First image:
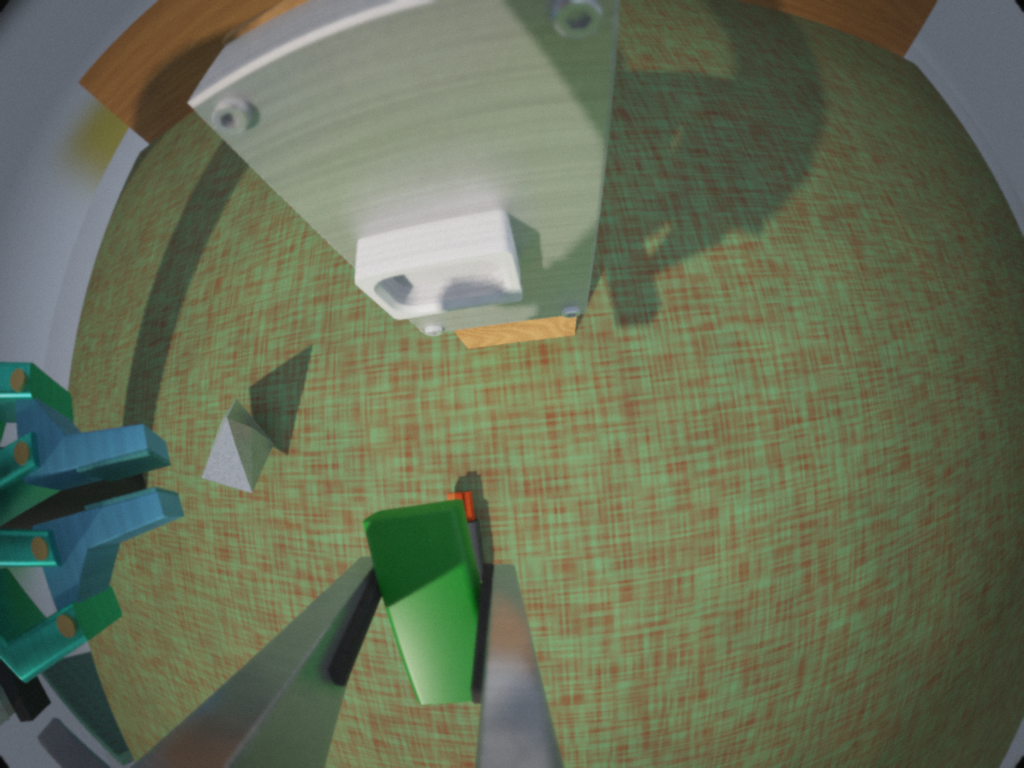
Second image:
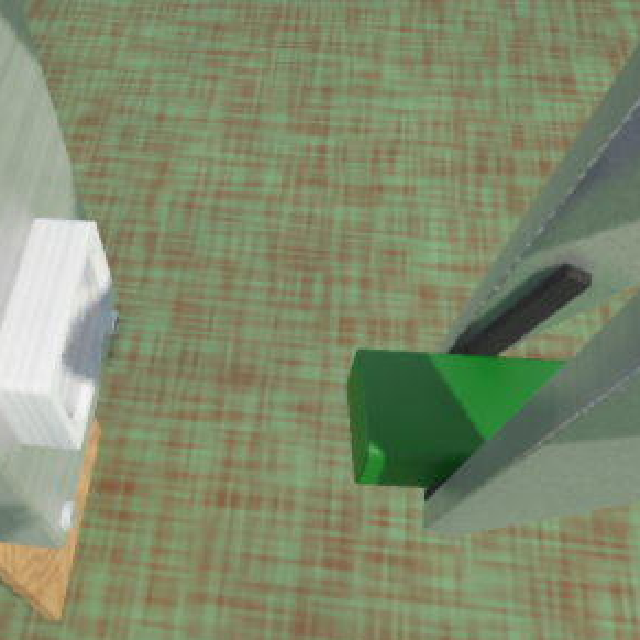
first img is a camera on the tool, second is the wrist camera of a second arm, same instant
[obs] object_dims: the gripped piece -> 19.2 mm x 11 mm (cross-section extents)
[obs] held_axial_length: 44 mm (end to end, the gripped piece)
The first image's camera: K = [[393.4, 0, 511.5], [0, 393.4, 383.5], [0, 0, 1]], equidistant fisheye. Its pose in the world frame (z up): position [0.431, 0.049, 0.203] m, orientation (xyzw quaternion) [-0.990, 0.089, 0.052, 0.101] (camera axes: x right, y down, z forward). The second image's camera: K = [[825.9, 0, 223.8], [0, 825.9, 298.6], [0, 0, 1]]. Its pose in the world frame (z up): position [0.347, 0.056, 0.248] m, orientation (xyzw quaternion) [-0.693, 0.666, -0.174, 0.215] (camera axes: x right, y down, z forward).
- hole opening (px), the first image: (443, 290)
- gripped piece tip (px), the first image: (413, 509)
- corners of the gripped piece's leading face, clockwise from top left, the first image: (362, 520), (378, 510), (461, 498), (455, 507)
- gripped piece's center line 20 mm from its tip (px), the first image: (435, 600)
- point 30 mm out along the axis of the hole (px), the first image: (451, 432)
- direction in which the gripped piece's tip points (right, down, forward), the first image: [-0.19, -0.97, 0.11]
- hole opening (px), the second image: (86, 336)
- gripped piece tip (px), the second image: (355, 415)
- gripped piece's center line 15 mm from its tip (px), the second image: (452, 420)
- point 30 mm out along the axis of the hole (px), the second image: (267, 352)
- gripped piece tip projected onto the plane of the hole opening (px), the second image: (74, 388)
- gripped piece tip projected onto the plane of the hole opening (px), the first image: (403, 297)
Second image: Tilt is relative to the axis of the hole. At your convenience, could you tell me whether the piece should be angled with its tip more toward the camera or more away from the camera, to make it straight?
Away
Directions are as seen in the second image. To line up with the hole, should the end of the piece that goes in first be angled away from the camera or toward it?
away
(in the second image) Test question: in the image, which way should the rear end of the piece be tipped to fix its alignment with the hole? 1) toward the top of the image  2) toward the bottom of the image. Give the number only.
2
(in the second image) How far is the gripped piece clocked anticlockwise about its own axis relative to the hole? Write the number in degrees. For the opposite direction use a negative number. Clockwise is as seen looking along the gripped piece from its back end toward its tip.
-7
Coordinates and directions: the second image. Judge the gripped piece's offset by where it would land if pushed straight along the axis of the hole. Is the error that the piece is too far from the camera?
No
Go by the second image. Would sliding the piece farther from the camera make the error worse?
No
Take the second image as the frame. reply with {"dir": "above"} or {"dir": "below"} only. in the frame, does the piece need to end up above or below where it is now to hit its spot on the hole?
{"dir": "above"}
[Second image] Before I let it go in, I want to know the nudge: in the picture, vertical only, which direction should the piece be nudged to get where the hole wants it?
Up
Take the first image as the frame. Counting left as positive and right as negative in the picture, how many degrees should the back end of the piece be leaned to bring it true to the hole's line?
7°
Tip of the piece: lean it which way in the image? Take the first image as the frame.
Right
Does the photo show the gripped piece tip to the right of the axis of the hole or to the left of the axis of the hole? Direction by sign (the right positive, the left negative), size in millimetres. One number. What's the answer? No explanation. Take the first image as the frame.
-9
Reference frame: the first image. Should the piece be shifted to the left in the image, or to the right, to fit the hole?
It should be shifted to the right.
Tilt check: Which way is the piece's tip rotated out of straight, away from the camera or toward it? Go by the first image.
The tip is rotated 4° toward the camera.
